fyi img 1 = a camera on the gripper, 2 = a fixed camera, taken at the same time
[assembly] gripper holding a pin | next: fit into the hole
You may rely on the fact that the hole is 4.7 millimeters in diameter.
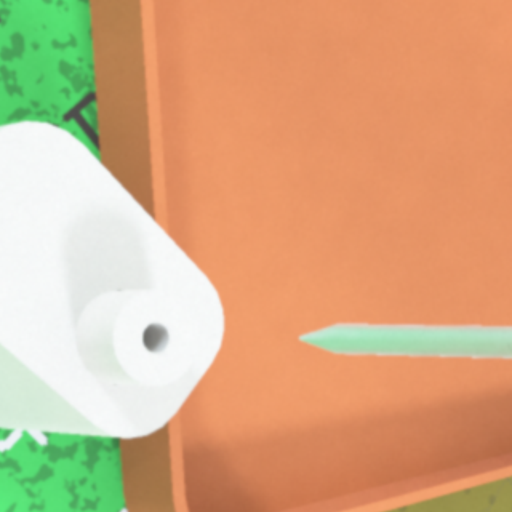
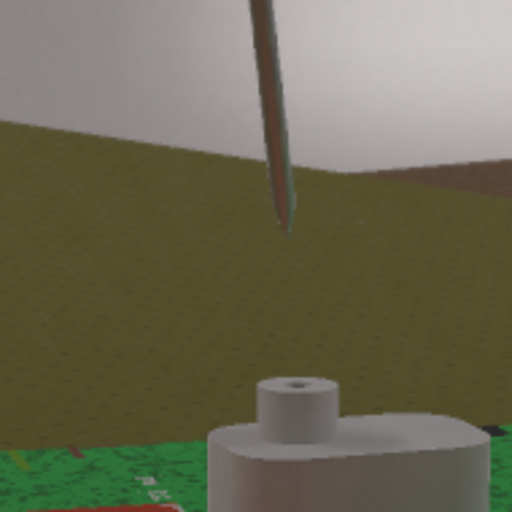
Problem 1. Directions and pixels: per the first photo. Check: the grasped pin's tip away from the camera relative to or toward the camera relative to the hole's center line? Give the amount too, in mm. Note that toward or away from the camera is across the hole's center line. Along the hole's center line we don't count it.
4.0 mm away

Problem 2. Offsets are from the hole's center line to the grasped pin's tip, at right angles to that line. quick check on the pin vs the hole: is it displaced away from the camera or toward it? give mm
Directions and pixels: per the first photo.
away from the camera, 4.0 mm

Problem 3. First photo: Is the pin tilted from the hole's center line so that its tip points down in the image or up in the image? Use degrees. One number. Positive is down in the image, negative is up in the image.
-1

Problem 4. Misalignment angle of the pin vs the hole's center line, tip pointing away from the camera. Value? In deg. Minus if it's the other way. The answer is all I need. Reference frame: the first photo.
-12

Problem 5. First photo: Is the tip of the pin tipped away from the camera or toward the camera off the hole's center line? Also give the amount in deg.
12 degrees toward

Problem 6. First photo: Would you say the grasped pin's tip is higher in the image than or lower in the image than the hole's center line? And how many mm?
0.1 mm lower

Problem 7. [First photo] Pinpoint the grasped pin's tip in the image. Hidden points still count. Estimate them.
[300, 338]

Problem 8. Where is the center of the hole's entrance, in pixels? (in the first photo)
[157, 337]

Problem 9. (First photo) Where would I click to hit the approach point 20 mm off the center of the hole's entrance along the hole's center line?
[244, 337]

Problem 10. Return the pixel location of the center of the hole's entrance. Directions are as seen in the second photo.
[297, 384]

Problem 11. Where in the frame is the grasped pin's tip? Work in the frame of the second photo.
[287, 237]

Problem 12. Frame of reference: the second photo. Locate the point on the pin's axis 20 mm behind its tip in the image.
[275, 127]

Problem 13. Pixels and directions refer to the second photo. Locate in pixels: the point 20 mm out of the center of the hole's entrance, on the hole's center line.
[298, 274]

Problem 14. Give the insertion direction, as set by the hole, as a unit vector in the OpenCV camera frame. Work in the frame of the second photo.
[-0.01, 0.97, 0.24]

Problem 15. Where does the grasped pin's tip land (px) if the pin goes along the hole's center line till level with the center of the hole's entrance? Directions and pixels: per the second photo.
[286, 388]

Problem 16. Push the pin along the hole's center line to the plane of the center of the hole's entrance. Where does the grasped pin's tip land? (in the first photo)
[180, 338]

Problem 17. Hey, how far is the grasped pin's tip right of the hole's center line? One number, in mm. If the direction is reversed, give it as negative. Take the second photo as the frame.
-2.0

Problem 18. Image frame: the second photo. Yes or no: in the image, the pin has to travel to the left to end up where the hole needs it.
No

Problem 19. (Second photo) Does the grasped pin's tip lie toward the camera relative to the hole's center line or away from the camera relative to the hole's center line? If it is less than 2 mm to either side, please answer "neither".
toward

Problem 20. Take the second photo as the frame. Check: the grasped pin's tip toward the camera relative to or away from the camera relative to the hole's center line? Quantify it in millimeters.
3.5 mm toward
